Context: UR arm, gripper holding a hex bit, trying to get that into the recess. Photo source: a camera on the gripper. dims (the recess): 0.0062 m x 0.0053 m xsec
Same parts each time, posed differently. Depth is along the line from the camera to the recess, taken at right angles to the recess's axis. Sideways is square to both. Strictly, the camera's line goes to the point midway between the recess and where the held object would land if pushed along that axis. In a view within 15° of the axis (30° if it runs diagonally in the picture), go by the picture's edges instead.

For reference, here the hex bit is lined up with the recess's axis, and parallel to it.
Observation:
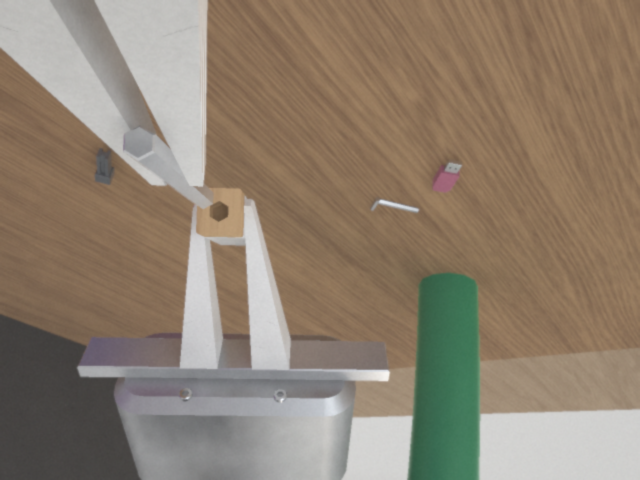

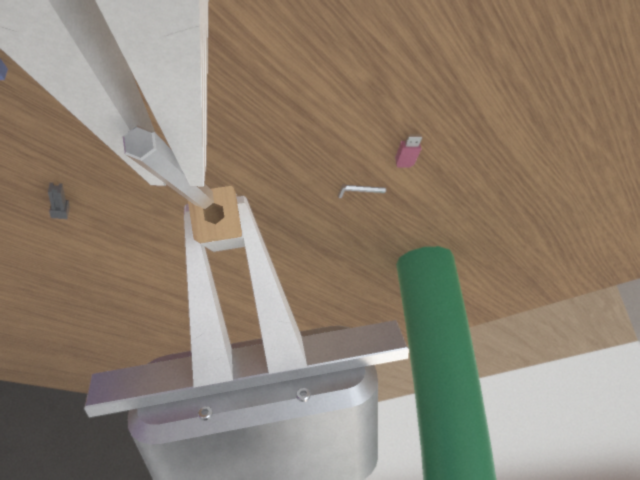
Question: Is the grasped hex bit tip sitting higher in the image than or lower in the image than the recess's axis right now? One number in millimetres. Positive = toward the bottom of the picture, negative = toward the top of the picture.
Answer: -2
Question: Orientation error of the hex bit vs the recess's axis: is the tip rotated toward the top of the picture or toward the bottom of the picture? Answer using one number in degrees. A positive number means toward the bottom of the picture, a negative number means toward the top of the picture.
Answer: 0
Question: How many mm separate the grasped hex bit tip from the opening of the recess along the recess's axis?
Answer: Hard to tell when looking along the axis: roughly 5 to 21 mm. A look from the side would settle it.

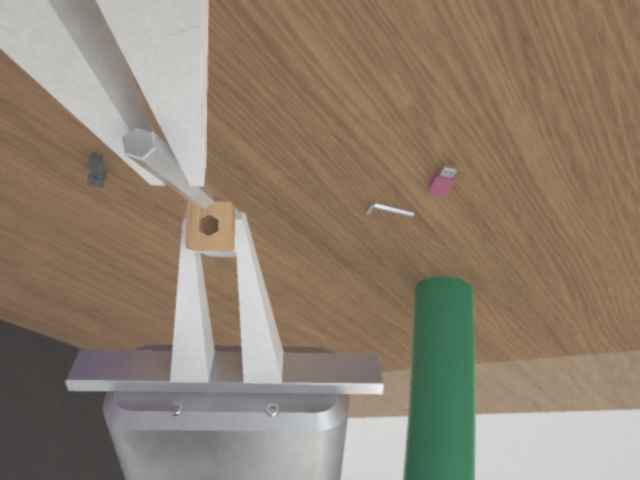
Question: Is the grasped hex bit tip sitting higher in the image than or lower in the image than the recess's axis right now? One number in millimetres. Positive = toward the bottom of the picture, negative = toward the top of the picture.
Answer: -4
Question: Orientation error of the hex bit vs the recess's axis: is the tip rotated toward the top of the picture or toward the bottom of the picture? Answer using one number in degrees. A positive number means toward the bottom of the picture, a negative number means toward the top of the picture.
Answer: 0
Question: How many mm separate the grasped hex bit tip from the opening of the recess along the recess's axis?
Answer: Hard to tell when looking along the axis: roughly 11 to 27 mm. A look from the side would settle it.

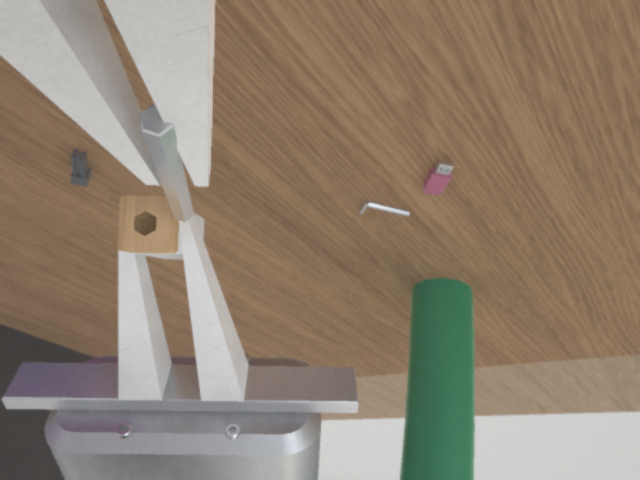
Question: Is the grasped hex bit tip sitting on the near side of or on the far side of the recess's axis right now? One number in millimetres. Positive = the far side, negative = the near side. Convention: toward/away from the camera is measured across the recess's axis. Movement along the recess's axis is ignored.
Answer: -7
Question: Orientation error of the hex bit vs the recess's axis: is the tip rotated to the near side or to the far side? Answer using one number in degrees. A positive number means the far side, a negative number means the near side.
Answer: +4
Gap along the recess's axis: 1 mm

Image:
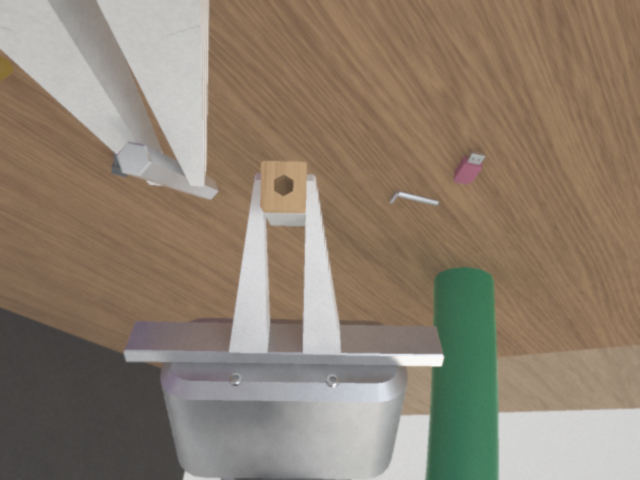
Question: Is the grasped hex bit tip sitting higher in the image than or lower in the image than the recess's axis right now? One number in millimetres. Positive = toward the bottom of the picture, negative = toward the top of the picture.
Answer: +4
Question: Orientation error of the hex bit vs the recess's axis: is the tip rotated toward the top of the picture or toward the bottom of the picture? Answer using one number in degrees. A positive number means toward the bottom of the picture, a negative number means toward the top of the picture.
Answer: -5
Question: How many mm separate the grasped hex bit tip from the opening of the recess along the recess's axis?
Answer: Hard to tell when looking along the axis: roughly 7 to 23 mm. A look from the side would settle it.

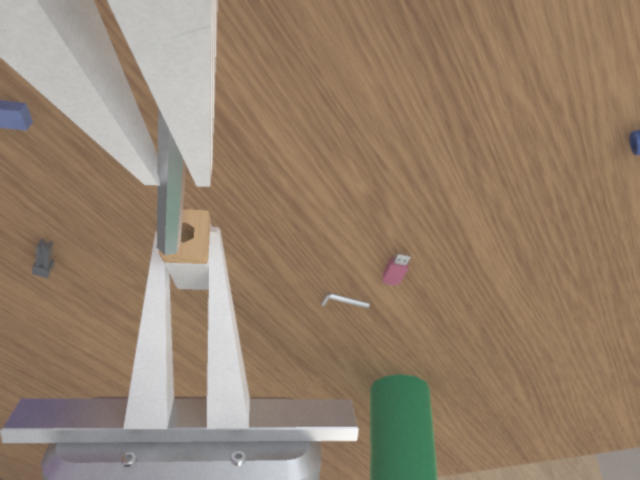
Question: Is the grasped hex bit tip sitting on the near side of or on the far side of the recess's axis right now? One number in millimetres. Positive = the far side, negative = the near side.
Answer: -9
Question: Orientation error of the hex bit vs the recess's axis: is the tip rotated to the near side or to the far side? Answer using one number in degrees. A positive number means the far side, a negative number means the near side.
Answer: -12
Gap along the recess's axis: 19 mm

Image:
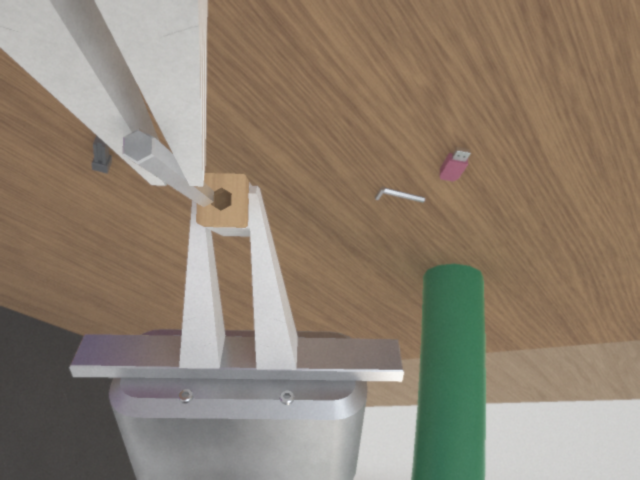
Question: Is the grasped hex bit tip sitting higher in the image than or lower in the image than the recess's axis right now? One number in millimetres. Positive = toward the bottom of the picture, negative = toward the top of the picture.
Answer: +1
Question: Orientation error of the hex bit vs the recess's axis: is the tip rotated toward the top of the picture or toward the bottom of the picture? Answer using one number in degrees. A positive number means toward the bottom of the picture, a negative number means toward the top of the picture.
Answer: 0
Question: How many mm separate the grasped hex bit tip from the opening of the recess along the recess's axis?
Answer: Hard to tell when looking along the axis: roughly 0 to 15 mm. A look from the side would settle it.

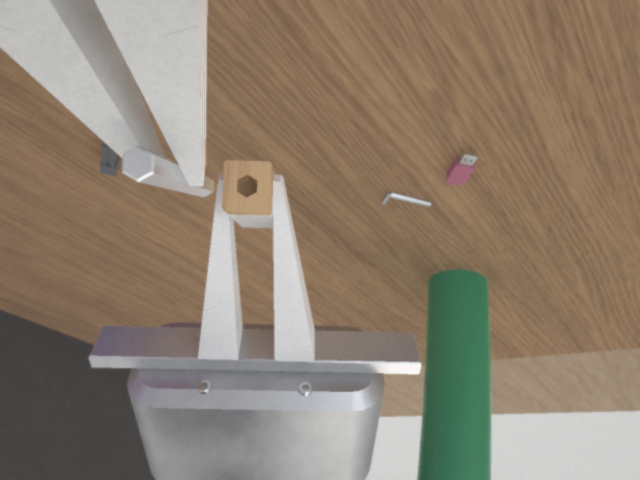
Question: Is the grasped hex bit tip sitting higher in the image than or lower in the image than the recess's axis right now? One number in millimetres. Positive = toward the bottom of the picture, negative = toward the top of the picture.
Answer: +2
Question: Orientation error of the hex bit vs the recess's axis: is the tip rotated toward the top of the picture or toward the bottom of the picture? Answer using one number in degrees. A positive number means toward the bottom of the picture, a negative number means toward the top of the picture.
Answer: -7
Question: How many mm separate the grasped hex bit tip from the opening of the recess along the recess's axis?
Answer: Hard to tell when looking along the axis: roughly 1 to 16 mm. A look from the side would settle it.
